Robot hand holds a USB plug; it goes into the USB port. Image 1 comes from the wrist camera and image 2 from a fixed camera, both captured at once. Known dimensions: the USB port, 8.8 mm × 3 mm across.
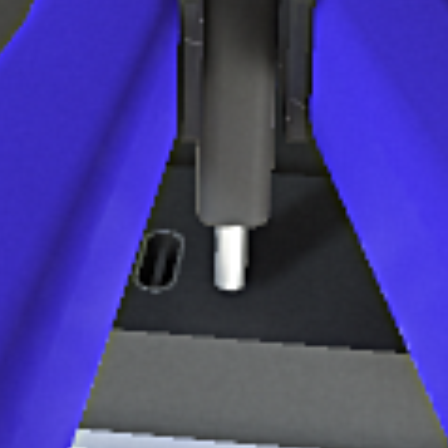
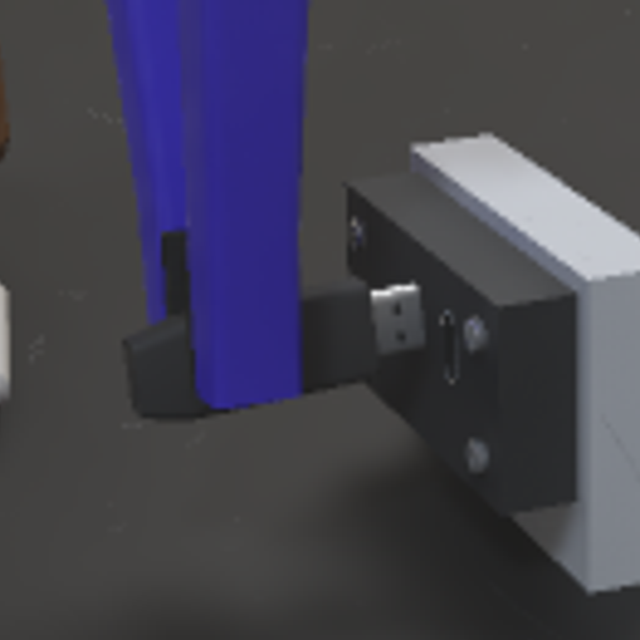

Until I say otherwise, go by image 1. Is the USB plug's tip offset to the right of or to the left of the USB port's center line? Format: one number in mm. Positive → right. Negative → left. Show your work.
Tip at (229, 266), USB port at (159, 259)
Gap along the axis ≈ 1.3 mm
Pushed straight in, it lands at (228, 279)
Its miss has a component of 69.1 px right
Scale that way ≈ 11.62 px/mm
Offset = 69.1 / 11.62 = 5.9 mm
Answer: 5.9
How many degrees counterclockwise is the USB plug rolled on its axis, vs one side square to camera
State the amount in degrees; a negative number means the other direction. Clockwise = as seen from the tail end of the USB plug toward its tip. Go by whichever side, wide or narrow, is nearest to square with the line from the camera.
2
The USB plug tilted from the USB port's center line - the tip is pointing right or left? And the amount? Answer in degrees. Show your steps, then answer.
Tip at (229, 266)
20 mm back along its center line: (236, 49)
If it were straight, that would be at (234, 55)
The difference has a component of 3.0 px right
At about 12.44 px/mm, that's 3.0 / 12.44 = 0.2 mm
Its tail end leans asin(0.2 / 20) = 1° that way, so its tip points left
Answer: 1° left
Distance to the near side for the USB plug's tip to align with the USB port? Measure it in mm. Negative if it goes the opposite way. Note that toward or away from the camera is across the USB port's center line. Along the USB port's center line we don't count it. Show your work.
Image 1: tip at (229, 266), USB port at (159, 259)
Image 2: tip at (420, 315), USB port at (449, 347)
Let g be the gap along the axis, d the offset away from image 1's camera, and s the offset to the right in image 1
s ≈ 6.0 mm
In image 1 it looks -0.6 mm out along the axis: 0.84 g + 0.55 d - 0.01 s = -0.6
In image 2 it looks -4.5 mm across the axis (down is positive): 0.95 d - 0.3 s = -4.5
Solving: g = 1.2 mm, d = -2.8 mm
Answer: -2.8
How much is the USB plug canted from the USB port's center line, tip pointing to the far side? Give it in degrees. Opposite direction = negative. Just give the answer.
-3
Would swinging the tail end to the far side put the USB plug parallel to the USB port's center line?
No
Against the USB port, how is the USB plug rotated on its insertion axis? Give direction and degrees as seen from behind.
Anticlockwise 7°
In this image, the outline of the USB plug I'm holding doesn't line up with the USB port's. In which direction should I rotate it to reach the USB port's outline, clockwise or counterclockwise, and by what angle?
Clockwise, 7°.
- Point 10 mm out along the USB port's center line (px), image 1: (160, 159)
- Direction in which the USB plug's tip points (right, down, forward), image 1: [-0.02, 0.94, 0.35]
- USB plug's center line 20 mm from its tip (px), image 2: (269, 348)
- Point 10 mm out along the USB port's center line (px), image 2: (374, 360)
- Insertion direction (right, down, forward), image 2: [0.95, -0.13, 0.28]
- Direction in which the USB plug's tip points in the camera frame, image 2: [0.95, -0.18, 0.26]
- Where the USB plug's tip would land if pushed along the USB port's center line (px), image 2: (429, 313)
